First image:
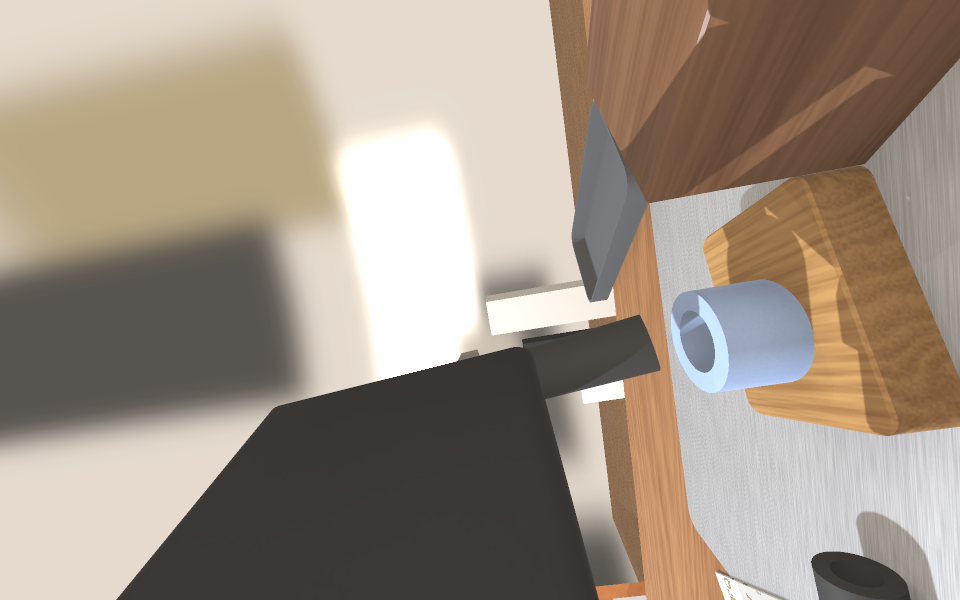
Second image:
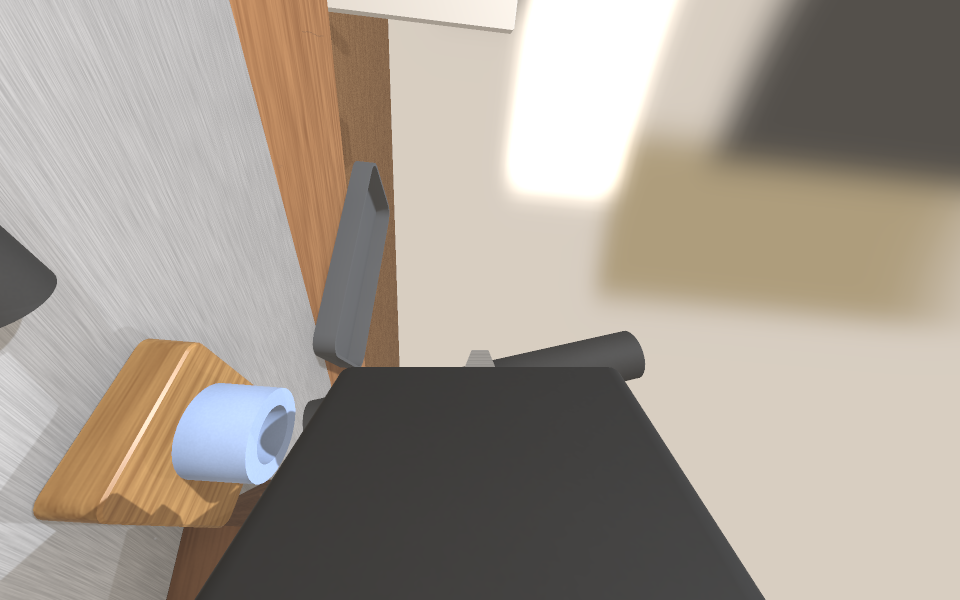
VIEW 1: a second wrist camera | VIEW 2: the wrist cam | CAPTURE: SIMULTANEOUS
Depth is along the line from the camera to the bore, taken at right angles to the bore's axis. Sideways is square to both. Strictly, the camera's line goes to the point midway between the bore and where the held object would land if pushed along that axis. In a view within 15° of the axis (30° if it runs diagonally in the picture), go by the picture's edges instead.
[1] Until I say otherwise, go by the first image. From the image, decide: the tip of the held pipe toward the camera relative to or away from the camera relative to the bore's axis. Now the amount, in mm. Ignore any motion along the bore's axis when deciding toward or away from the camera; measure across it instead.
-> Away, 4.4 mm
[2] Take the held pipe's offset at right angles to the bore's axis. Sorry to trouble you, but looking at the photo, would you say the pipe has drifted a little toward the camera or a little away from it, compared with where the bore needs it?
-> away
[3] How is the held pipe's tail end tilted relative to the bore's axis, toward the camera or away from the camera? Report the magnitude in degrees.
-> Away, 16°
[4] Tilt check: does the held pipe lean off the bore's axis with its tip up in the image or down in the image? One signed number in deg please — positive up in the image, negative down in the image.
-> +7
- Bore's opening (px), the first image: [695, 341]
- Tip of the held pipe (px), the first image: [649, 342]
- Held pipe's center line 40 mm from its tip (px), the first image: [544, 370]
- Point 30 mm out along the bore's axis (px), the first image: [608, 354]
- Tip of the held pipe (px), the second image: [314, 426]
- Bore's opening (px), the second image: [273, 433]
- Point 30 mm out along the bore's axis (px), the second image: [350, 439]
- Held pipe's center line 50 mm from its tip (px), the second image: [435, 398]
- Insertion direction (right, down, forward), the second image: [-1.00, -0.09, -0.04]
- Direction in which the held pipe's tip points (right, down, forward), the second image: [-0.98, 0.20, -0.09]
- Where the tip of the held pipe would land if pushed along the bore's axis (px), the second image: [279, 424]
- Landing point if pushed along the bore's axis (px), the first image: [688, 336]
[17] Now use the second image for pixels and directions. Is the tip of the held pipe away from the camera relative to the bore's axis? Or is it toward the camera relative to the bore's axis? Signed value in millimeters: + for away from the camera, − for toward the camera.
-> +3.1
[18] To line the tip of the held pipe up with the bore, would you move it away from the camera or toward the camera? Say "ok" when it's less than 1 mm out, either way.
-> Toward
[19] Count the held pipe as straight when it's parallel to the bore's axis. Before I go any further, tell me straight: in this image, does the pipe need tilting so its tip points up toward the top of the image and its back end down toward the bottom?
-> Yes
